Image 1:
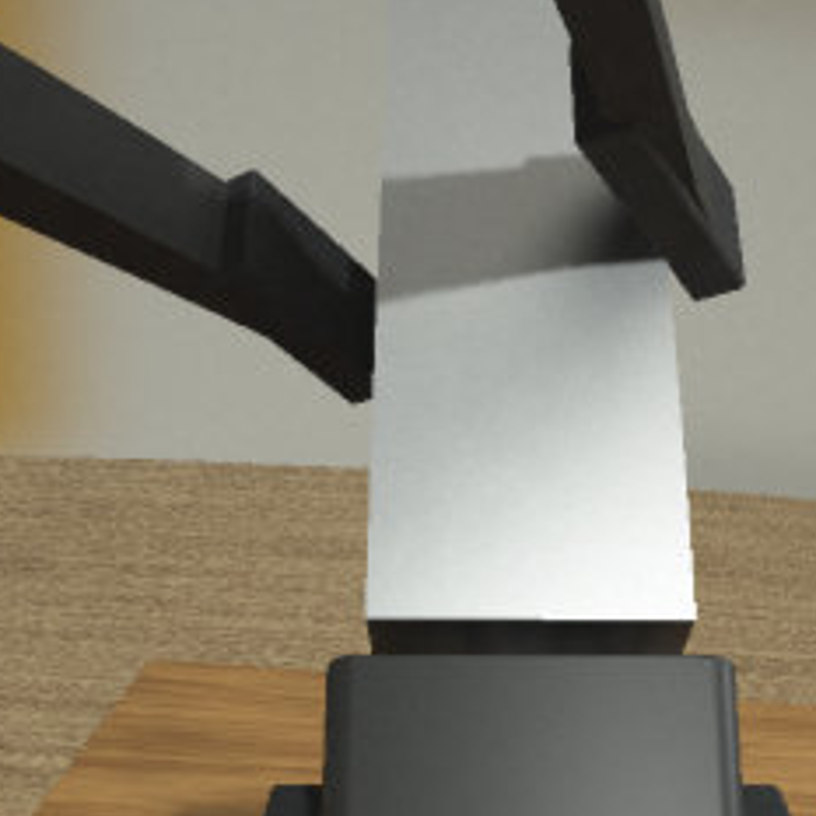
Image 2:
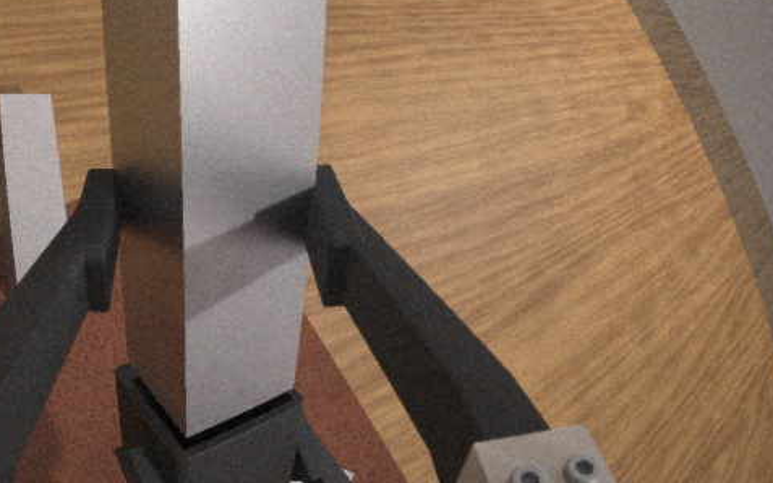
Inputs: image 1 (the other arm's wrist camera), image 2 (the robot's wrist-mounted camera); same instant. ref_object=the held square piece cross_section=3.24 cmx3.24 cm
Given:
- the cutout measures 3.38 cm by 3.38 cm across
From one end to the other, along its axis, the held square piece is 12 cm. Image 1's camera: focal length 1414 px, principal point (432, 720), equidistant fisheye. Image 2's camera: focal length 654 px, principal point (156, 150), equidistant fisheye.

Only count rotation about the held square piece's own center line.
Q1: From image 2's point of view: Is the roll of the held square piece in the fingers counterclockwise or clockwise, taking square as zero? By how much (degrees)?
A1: 29.7° counterclockwise
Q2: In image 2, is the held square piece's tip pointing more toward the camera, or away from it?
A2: Away
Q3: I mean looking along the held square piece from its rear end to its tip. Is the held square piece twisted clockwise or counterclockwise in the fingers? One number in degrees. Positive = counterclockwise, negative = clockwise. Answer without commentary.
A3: 29.7
